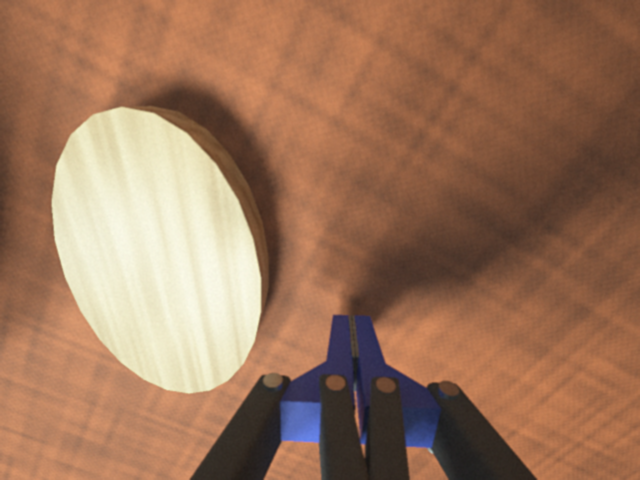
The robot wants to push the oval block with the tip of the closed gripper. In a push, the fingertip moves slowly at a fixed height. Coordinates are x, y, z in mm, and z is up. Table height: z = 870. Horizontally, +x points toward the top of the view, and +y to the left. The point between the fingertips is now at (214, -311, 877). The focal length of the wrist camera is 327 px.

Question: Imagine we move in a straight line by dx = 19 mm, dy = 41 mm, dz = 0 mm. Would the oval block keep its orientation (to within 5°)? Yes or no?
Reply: Yes
